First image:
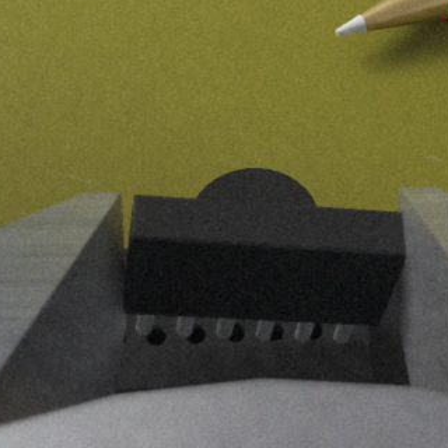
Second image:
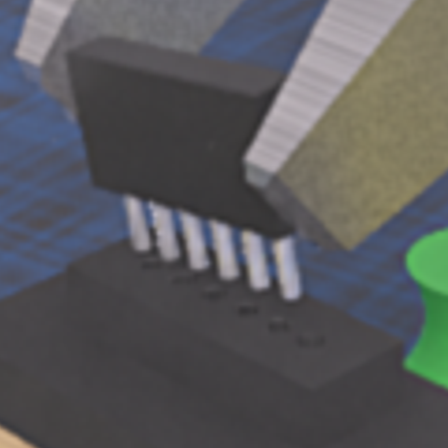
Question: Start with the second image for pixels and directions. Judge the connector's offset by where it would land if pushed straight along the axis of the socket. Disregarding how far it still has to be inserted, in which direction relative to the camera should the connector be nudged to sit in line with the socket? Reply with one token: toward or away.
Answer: toward

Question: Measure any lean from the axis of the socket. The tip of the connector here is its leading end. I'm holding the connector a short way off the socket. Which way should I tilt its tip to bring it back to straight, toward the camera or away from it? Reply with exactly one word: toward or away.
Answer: away

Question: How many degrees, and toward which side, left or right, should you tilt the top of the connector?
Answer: 8 degrees, right

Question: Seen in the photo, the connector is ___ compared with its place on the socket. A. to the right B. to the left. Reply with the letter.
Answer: B

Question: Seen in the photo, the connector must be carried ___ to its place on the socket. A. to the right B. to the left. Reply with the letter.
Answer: A
